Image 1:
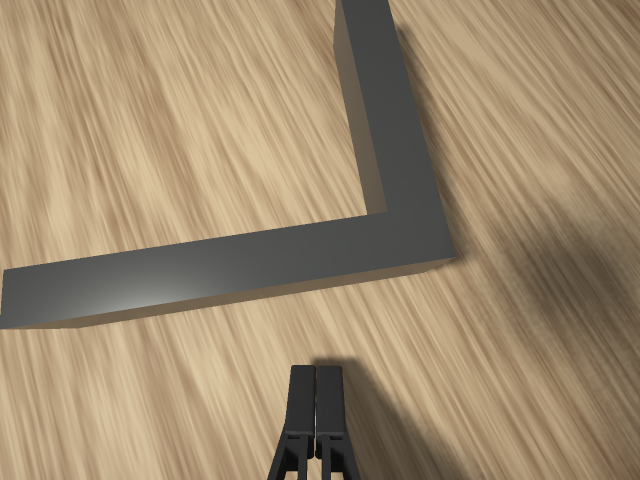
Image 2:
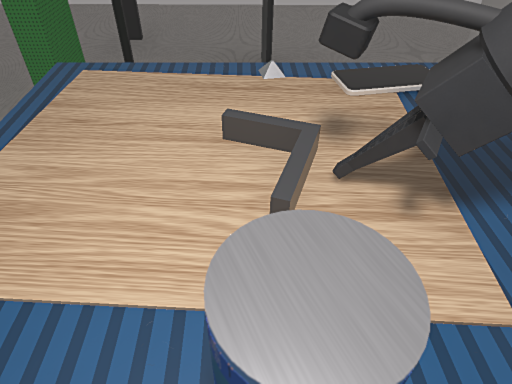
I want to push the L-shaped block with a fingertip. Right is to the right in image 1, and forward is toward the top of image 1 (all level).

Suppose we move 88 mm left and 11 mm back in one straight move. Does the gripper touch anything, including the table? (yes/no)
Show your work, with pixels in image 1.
Path of the gripper's tip: [316, 376] to [14, 418]
Height above the table: 9 mm to 9 mm
Nothing is in the way.
Answer: no
